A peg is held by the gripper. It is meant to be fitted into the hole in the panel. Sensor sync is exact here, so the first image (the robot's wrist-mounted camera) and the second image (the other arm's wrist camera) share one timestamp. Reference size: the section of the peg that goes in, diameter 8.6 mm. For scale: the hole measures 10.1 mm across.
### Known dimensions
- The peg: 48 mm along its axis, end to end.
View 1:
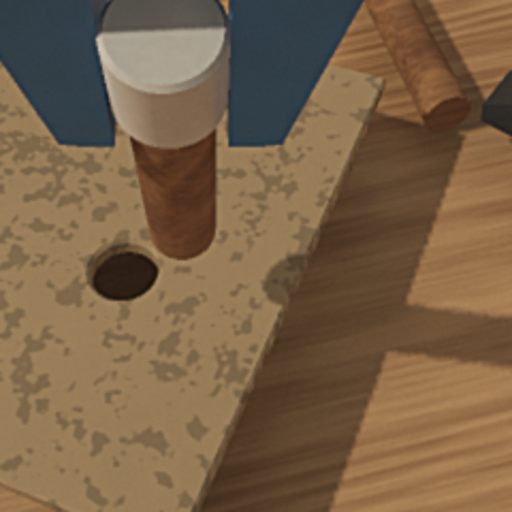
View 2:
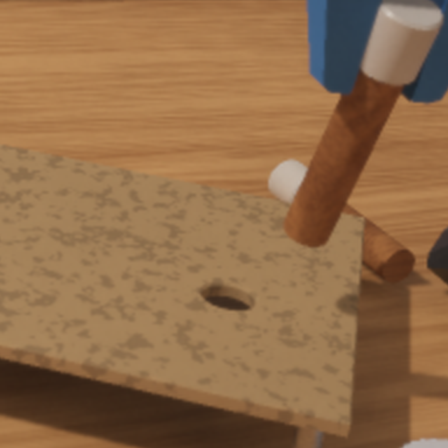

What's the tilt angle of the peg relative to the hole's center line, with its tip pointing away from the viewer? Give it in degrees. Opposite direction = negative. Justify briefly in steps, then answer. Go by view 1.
Tip at x=182, y=228
30 mm back along its center line: x=172, y=128
If it were straight, that would be at x=158, y=53
The difference has a component of 65.6 px toward the viewer
At about 7.28 px/mm, that's 65.6 / 7.28 = 9.0 mm
Its rear end leans asin(9.0 / 30) = 17° that way, so its tip points away from the viewer
So: 17
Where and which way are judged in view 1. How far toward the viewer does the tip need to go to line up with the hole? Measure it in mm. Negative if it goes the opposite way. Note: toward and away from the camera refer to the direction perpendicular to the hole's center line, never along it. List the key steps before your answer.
View 1: tip at x=182, y=228, hole at x=123, y=269
View 2: tip at x=306, y=230, hole at x=229, y=295
Let g be the gap along the axis, d the offset away from view 1's camera, and s the offset to the right in view 1
s ≈ 8.9 mm
In view 1 it looks 3.4 mm out along the axis: 0.57 g + 0.82 d - 0.05 s = 3.4
In view 2 it looks 14.2 mm out along the axis: 0.89 g + 0.38 d + 0.25 s = 14.2
Solving: g = 16.3 mm, d = -6.6 mm
So: -6.6
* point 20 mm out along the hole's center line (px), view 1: x=103, y=183
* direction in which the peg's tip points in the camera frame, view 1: [0.00, 0.30, 0.96]
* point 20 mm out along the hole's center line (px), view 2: x=248, y=198
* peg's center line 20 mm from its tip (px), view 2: x=346, y=145
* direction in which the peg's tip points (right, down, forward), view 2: [-0.21, 0.71, 0.68]
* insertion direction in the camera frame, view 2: [-0.11, 0.89, 0.45]
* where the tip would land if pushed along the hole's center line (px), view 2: x=288, y=309
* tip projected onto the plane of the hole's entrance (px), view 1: x=192, y=295
